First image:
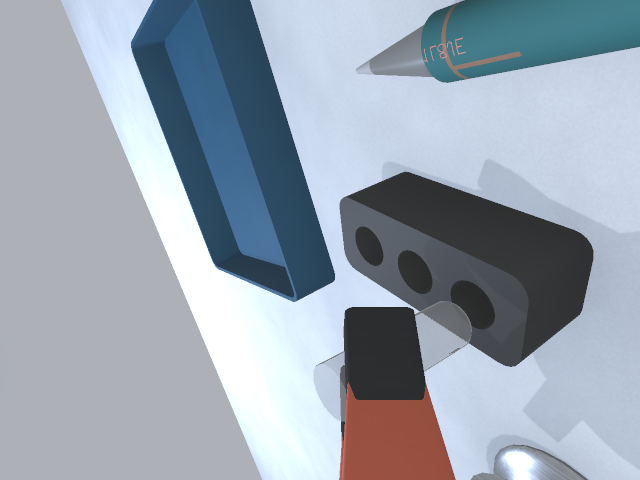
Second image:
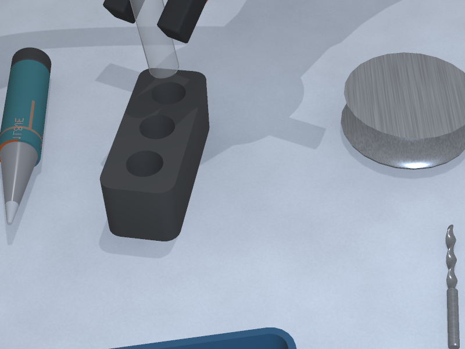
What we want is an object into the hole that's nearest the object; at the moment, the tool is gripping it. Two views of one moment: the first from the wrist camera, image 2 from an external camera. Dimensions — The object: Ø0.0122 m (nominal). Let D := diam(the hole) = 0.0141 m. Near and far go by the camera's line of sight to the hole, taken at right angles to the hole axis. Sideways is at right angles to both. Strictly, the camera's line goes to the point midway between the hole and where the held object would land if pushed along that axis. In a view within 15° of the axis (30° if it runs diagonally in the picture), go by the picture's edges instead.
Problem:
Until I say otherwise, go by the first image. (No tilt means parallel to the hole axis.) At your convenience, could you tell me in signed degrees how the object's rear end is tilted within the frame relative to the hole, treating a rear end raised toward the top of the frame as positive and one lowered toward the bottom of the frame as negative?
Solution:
+2.9°
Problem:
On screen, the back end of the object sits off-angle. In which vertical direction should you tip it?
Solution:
Down
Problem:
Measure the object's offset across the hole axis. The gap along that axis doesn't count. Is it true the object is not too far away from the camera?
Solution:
Yes
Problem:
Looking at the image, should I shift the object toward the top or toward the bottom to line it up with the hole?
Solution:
Shift it toward the top of the image.
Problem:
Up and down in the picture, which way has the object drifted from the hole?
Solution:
Down
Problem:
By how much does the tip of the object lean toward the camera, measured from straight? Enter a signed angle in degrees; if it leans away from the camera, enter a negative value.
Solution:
-8.1°
